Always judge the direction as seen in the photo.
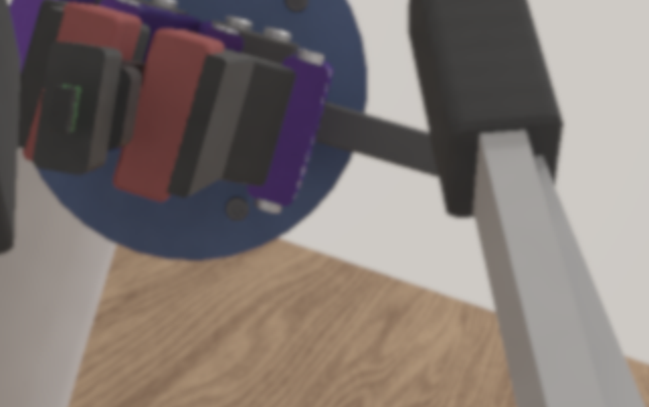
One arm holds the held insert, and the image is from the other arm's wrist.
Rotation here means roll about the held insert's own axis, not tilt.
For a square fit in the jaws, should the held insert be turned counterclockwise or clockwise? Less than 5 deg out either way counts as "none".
Clockwise
